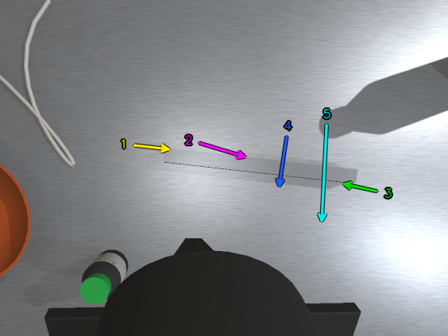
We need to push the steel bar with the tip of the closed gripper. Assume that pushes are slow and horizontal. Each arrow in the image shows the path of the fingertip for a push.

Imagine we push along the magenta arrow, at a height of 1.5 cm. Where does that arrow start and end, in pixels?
From (199, 143) to (244, 156)

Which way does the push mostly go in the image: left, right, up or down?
right

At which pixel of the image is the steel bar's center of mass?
(258, 165)

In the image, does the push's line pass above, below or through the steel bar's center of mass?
Through it

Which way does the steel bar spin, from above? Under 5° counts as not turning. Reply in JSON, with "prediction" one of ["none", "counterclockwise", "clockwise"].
{"prediction": "none"}
